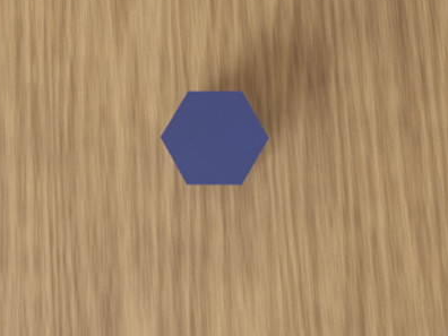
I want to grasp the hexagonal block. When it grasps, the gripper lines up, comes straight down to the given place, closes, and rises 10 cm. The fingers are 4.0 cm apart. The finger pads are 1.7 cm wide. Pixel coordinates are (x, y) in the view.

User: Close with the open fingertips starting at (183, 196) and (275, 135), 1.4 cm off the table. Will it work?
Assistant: Yes.
